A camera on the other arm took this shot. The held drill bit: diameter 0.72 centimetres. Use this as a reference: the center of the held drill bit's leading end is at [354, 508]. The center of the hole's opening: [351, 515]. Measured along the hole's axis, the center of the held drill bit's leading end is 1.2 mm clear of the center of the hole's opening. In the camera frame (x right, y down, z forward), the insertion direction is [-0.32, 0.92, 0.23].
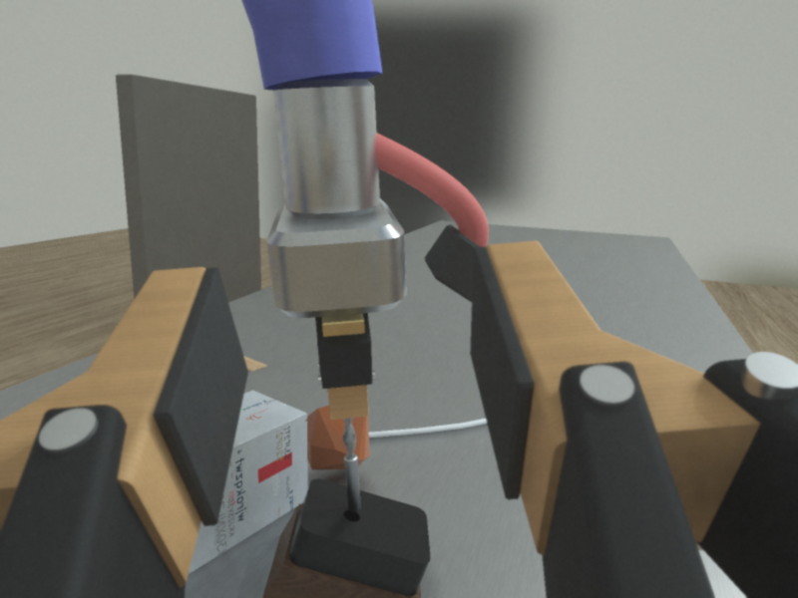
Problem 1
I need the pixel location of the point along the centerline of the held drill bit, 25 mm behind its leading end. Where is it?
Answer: [351, 470]
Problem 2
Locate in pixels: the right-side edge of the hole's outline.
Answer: [359, 519]
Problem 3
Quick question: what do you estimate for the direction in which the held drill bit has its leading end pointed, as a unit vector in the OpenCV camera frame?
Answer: [0.04, 0.95, 0.32]
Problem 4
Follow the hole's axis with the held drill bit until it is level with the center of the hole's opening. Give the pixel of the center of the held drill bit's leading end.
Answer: [354, 510]
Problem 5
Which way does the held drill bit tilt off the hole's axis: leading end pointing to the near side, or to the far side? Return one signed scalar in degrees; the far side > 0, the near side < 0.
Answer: 8
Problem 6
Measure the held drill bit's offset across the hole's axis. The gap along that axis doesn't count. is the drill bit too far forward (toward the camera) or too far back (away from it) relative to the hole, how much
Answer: too far back, 5 mm
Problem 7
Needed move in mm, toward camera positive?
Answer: 5 mm
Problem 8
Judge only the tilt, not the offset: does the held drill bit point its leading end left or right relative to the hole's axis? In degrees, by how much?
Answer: 20 degrees right
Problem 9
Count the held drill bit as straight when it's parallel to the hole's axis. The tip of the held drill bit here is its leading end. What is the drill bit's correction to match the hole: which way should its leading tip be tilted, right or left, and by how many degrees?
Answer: Left, 20 degrees
